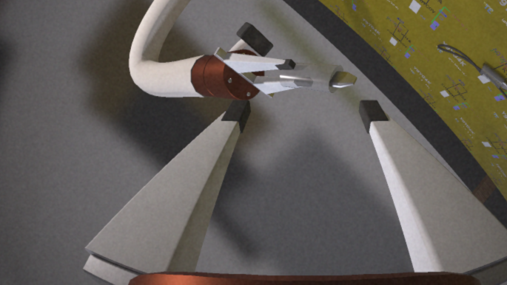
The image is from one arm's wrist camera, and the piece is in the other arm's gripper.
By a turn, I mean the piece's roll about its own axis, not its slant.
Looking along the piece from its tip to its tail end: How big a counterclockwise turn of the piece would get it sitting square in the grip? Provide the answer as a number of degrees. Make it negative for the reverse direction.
20
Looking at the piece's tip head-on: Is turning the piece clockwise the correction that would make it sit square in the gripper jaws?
No
